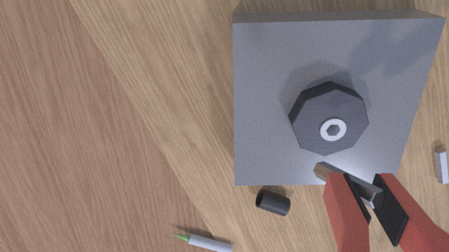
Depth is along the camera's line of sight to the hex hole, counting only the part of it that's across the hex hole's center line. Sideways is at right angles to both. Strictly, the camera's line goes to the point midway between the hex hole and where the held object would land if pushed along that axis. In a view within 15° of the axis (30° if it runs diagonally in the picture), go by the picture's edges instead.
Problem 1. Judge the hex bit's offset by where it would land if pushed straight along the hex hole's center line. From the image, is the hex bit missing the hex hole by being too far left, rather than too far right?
Yes
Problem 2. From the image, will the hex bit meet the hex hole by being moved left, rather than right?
No
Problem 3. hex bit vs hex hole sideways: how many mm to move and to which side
16.0 mm, right
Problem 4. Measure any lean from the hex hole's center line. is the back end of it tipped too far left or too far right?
right
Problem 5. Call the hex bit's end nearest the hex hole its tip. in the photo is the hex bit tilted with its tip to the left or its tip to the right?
left
